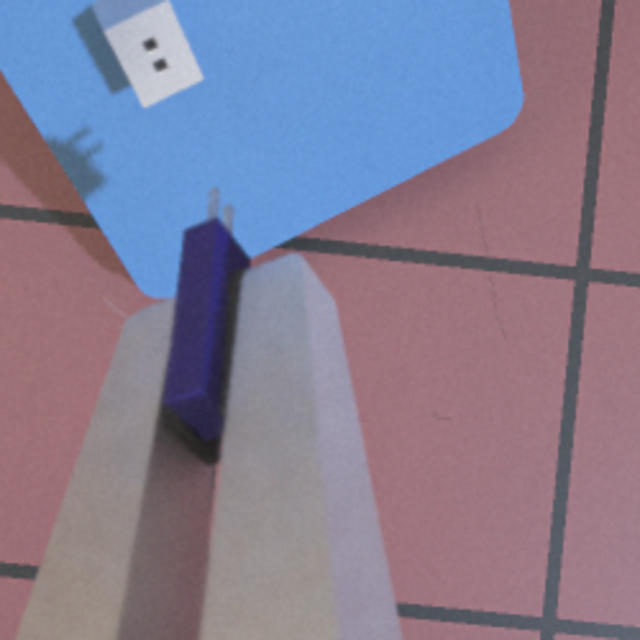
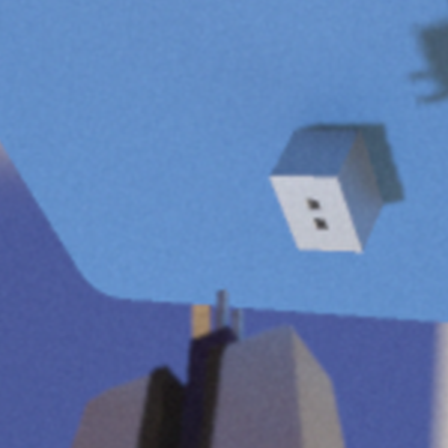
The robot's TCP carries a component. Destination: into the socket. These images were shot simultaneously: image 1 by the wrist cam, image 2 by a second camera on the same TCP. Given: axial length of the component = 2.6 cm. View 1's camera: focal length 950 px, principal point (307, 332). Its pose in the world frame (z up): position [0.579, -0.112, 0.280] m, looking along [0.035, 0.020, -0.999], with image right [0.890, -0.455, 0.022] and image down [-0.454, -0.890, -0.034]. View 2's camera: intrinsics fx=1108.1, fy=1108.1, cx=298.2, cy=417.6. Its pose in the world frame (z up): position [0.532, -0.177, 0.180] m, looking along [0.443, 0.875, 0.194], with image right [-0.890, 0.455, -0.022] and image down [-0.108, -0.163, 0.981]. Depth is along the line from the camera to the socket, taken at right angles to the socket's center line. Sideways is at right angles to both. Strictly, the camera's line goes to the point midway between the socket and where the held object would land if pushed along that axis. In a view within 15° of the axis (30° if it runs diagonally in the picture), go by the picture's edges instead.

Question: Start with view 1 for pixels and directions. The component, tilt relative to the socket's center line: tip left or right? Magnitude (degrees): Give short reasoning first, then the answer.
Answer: Tip at (222, 199)
20 mm back along its center line: (207, 361)
If it were straight, that would be at (292, 330)
The difference has a component of 90.0 px left
At about 12.19 px/mm, that's 90.0 / 12.19 = 7.4 mm
Its rear end leans asin(7.4 / 20) = 22° that way, so its tip points right
Final answer: 22° right

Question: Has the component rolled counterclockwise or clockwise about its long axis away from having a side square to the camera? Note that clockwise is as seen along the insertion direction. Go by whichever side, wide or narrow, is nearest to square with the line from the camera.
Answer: Counterclockwise

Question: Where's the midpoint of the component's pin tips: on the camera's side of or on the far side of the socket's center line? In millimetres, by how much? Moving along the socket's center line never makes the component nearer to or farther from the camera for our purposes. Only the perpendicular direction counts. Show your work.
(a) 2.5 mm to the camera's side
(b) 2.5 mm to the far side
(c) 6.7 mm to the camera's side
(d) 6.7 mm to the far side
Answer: View 1: tip at (222, 199), socket at (155, 55)
View 2: tip at (230, 302), socket at (316, 214)
Let g be the gap along the axis, d the offset away from view 1's camera, and s the offset to the right in view 1
s ≈ -1.1 mm
In view 1 it looks 14.4 mm out along the axis: 0.47 g + 0.88 d + 0.01 s = 14.4
In view 2 it looks 9.9 mm out along the axis: 0.76 g - 0.51 d + 0.4 s = 9.9
Solving: g = 18.1 mm, d = 6.7 mm
Final answer: d

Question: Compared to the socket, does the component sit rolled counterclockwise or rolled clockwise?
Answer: Counterclockwise

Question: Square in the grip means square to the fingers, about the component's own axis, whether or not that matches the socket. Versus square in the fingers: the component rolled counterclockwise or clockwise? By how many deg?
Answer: 0°
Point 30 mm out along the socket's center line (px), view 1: (243, 212)
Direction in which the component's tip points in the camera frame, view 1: [0.00, -0.76, 0.65]
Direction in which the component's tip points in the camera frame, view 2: [0.00, -0.76, 0.65]
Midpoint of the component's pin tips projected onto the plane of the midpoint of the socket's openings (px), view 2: (304, 161)
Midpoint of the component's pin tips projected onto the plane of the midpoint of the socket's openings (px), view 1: (174, 110)
